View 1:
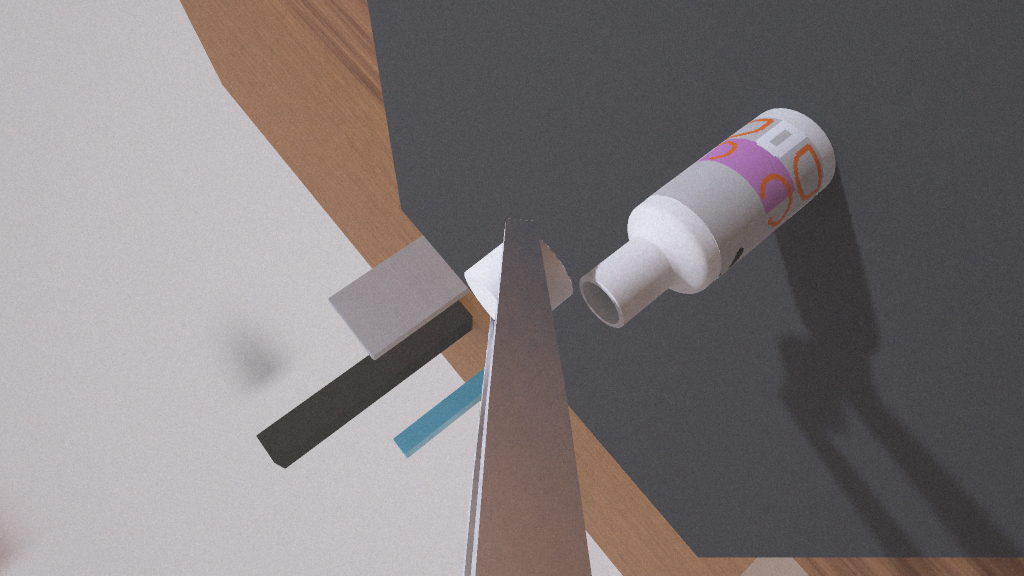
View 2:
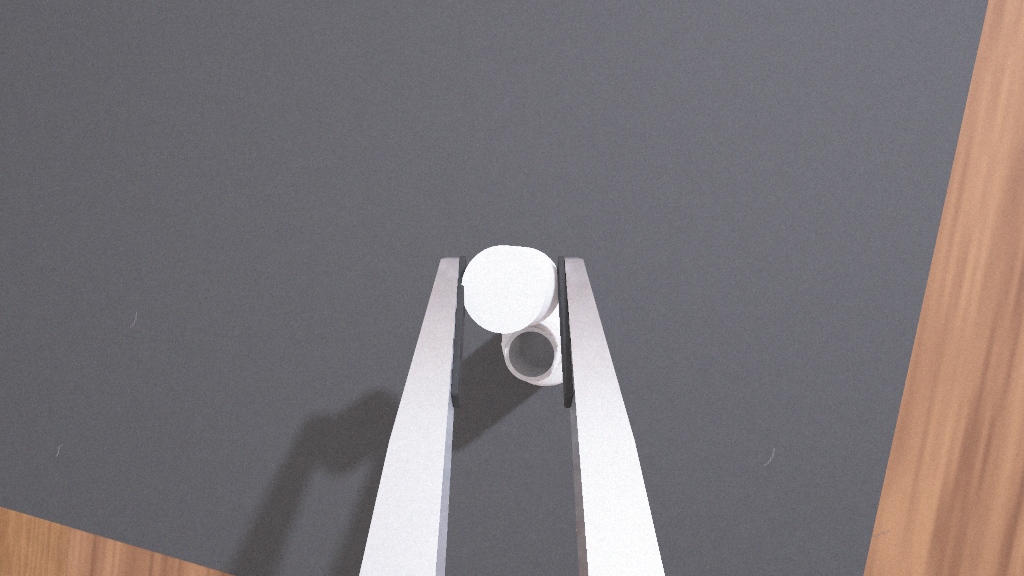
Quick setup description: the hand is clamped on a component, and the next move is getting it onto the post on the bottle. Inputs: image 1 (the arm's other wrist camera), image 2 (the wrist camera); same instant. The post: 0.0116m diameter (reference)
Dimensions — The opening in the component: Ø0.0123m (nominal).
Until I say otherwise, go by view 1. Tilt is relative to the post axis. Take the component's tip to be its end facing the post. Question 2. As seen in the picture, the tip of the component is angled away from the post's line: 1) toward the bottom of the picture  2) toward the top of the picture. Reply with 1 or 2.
2

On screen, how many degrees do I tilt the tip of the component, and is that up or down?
1.8°, down

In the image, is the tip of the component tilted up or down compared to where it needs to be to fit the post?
up

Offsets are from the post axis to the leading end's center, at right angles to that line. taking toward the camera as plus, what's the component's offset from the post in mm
-6.6 mm

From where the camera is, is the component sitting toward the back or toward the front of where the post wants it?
back

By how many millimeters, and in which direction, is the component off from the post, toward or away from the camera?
6.6 mm away from the camera

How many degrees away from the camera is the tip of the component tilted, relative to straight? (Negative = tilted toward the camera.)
-5.3°

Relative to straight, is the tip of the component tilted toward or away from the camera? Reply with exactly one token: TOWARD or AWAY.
TOWARD

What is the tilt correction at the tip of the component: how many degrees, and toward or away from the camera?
5.3° away from the camera

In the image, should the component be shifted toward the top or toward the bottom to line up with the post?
Toward the bottom
